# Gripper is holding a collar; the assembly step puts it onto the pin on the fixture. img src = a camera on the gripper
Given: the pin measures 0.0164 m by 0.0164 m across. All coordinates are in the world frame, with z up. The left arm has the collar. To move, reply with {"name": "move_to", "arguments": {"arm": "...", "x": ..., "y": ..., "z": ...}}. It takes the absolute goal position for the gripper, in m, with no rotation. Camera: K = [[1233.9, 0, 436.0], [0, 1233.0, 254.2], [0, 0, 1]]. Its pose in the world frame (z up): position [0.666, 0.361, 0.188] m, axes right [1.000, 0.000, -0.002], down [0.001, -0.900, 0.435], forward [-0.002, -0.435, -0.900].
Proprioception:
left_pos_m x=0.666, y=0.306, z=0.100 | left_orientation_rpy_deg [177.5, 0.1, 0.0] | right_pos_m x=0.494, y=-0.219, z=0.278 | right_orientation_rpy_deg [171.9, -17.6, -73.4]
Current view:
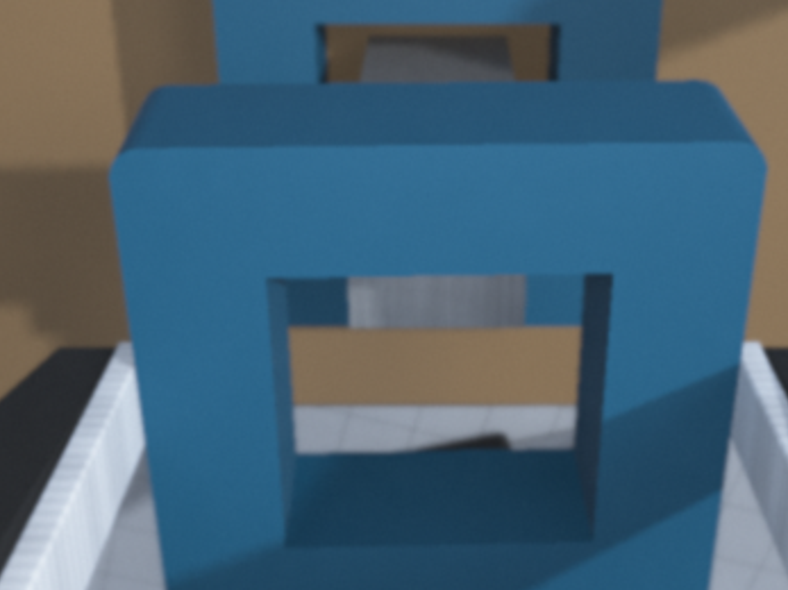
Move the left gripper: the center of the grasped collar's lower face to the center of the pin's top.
{"name": "move_to", "arguments": {"arm": "left", "x": 0.666, "y": 0.312, "z": 0.096}}
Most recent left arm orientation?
[177.5, 0.1, 0.0]
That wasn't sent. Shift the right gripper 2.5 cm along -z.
{"name": "move_to", "arguments": {"arm": "right", "x": 0.494, "y": -0.219, "z": 0.253}}
